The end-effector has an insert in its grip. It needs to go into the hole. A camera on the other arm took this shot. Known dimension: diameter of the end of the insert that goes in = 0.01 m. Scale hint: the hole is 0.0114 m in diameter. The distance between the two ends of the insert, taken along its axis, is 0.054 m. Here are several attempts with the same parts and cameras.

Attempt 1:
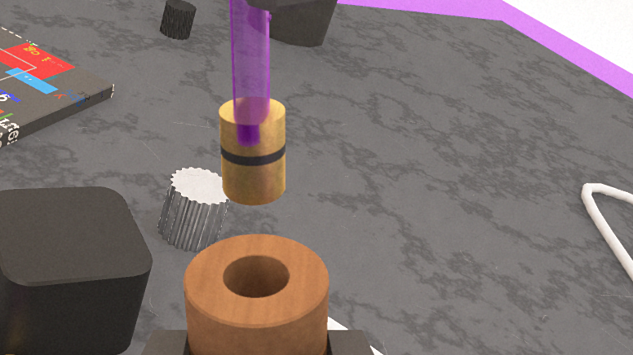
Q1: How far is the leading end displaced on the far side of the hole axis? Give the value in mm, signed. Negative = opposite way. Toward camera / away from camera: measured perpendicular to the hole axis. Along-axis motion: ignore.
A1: 0.0

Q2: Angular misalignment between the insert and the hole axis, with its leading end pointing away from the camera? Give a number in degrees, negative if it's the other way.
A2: 0
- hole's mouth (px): x=256, y=275

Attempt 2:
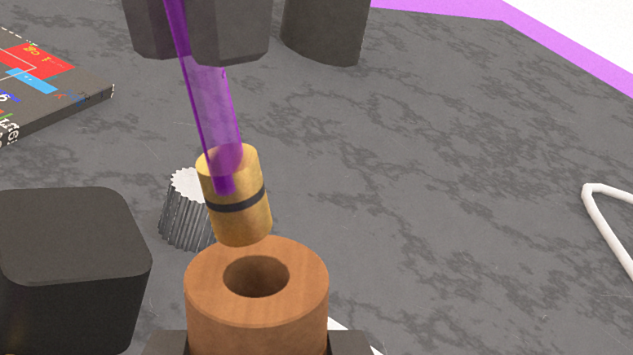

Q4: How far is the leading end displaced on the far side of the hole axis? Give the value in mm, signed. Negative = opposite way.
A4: 1.9

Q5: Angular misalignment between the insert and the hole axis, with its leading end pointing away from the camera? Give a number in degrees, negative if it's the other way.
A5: 1
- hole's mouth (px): x=256, y=275

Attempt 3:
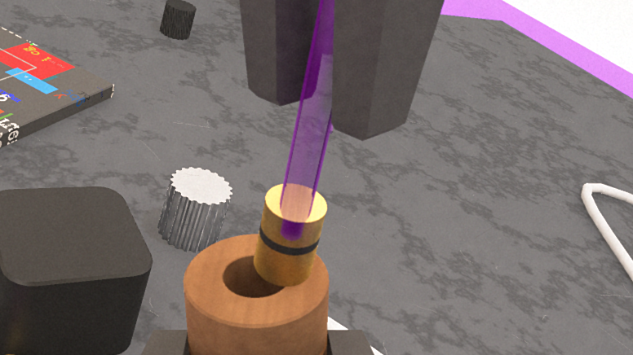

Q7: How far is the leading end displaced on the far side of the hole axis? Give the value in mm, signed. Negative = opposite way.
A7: 0.9

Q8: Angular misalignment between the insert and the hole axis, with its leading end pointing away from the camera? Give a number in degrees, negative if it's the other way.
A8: 5
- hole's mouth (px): x=256, y=275

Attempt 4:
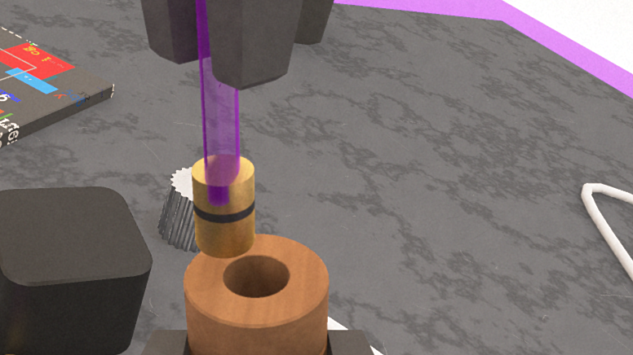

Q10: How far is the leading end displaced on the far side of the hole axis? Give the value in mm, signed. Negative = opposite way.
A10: 1.5

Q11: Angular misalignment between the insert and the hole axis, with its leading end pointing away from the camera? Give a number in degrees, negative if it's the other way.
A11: 1
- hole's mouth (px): x=256, y=275

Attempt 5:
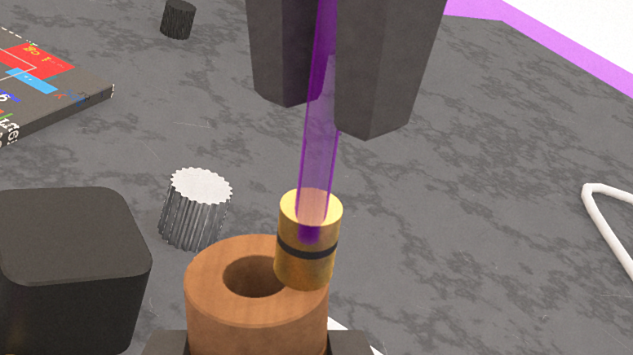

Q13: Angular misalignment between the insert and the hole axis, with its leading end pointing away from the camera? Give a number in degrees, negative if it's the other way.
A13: 4
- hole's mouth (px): x=256, y=275

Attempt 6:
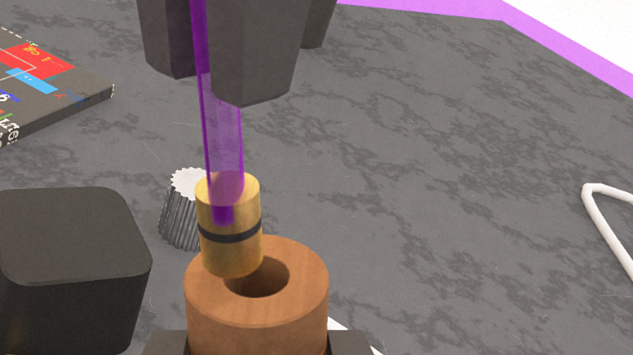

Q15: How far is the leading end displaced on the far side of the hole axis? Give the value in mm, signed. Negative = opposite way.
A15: -3.0

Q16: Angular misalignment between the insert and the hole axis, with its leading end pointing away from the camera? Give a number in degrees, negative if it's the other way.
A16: 2
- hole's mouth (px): x=256, y=275

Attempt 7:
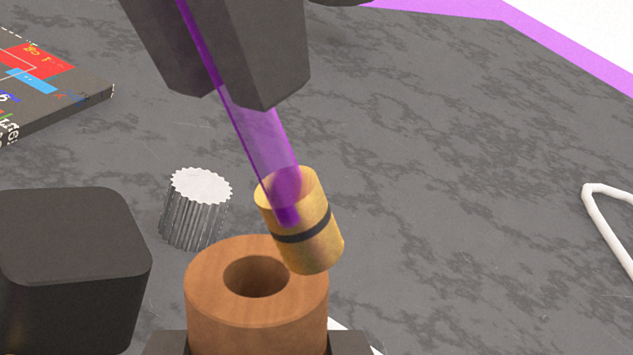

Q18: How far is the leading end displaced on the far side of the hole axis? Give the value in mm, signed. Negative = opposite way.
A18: -4.7

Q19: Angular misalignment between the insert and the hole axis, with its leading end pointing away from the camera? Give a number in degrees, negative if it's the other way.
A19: 5
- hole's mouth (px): x=256, y=275

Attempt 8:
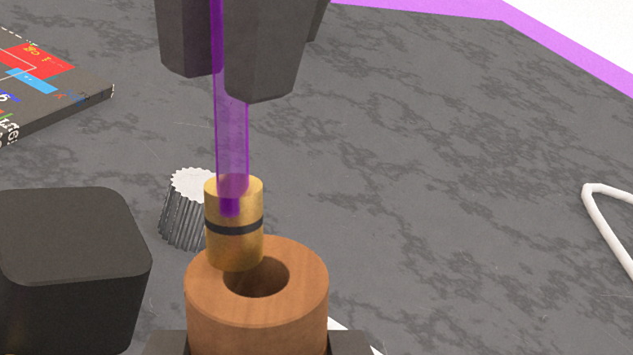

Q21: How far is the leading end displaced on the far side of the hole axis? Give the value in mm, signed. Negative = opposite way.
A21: 4.2

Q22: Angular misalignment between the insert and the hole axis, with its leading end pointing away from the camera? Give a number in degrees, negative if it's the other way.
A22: -6
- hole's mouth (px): x=256, y=275
